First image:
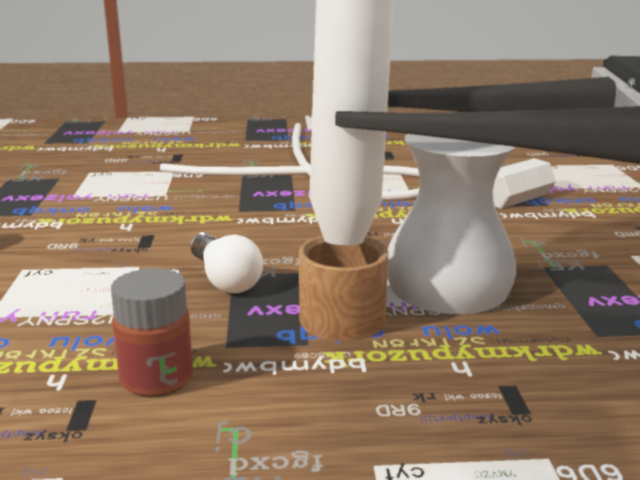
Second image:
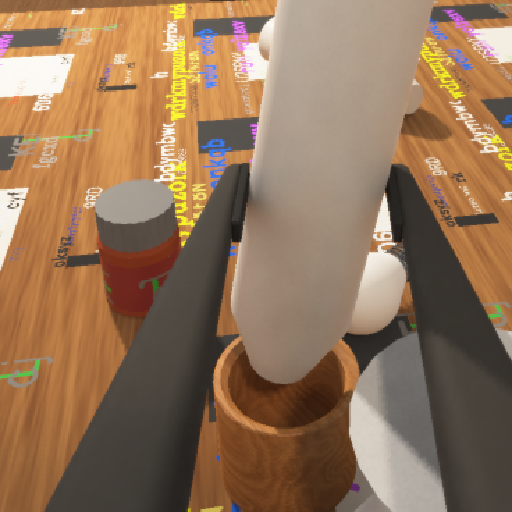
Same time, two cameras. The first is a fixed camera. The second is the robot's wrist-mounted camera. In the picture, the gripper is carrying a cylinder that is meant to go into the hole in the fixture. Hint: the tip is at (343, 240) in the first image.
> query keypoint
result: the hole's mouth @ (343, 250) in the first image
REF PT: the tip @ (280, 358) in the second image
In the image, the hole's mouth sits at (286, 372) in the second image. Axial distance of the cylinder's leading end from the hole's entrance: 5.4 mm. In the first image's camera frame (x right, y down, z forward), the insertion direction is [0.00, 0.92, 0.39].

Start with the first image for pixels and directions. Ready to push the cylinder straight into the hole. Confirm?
Not yet. Tilt the cylinder's upper end 10 deg toward the viewer, pivoting on its tip. Shift the cylinder 1.6 mm away from the viewer. Then guide it straight in.
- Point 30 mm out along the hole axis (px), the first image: (345, 186)
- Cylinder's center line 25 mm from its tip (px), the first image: (346, 184)
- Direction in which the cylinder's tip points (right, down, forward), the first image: [-0.04, 0.97, 0.23]
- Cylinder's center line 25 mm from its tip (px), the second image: (295, 287)
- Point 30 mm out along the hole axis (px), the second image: (284, 287)
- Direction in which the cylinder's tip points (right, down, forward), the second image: [-0.17, 0.88, 0.45]
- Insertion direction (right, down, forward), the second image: [0.00, 0.90, 0.44]
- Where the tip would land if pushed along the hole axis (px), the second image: (281, 372)
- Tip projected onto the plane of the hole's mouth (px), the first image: (343, 251)
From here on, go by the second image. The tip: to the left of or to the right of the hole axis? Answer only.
Left
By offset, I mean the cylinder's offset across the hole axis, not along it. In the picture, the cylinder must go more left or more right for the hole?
More right
